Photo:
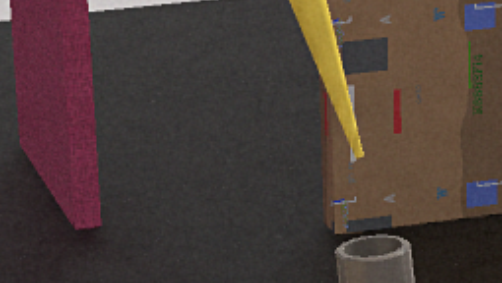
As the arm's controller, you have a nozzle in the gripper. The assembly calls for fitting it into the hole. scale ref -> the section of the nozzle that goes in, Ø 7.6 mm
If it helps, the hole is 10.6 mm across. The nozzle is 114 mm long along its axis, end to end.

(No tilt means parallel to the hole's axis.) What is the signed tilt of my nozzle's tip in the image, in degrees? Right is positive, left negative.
11°
